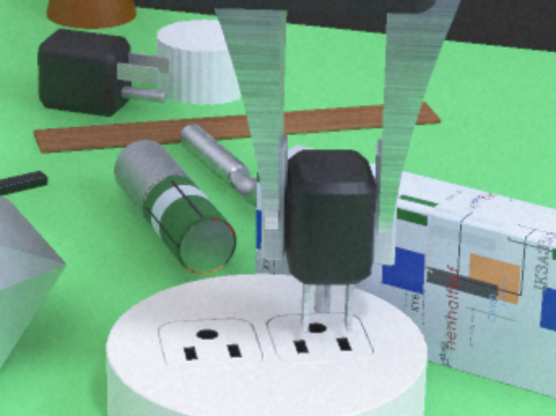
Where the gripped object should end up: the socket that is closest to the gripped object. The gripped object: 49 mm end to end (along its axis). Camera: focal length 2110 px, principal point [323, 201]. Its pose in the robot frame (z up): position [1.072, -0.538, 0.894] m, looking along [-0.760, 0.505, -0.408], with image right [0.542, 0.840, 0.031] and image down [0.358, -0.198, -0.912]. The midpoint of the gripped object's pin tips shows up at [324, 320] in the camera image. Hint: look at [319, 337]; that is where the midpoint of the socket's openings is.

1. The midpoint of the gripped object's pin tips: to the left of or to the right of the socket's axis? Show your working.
Tip at [324, 320], socket at [319, 337]
Gap along the axis ≈ 4.9 mm
Pushed straight in, it lands at [323, 335]
Its miss has a component of 4.3 px to the right
Scale that way ≈ 3.41 px/mm
Offset = 4.3 / 3.41 = 1.3 mm
Answer: Right
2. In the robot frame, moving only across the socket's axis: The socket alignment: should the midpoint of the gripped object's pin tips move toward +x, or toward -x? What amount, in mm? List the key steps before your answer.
Move to the right ≈ -1.3 mm, along [0.55, 0.83, 0.00]
Move further from the camera ≈ -1.5 mm, along [-0.83, 0.55, 0.00]
x: -1.3 × 0.55 + -1.5 × -0.83 = 0.5 mm
Answer: +x, 0.5 mm
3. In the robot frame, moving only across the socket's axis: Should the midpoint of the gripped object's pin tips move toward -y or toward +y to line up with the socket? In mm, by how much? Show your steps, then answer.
Move to the right ≈ -1.3 mm, along [0.55, 0.83, 0.00]
Move further from the camera ≈ -1.5 mm, along [-0.83, 0.55, 0.00]
y: -1.3 × 0.83 + -1.5 × 0.55 = -1.9 mm
Answer: -y, 1.9 mm
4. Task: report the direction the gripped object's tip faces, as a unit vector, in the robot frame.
[0.00, -0.01, -1.00]
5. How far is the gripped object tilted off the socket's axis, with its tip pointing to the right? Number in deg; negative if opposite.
-1
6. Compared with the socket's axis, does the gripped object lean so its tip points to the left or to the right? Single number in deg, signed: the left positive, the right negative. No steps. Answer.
+1
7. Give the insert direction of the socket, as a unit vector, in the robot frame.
[0.00, 0.00, -1.00]
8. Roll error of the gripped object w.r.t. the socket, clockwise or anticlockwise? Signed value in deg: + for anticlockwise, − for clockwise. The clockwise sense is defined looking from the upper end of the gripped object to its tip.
-4
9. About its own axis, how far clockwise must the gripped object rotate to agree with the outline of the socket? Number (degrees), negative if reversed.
-4
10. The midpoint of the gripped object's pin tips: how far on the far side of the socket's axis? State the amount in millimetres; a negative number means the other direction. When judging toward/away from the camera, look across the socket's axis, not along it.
+1.5
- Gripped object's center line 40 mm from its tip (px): [330, 195]
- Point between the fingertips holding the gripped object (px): [328, 254]
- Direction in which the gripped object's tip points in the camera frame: [-0.04, 0.91, 0.40]
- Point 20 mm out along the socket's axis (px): [321, 276]
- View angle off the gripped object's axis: 63 degrees
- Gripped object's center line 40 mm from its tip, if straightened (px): [328, 195]
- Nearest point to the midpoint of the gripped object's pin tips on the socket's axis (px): [319, 322]
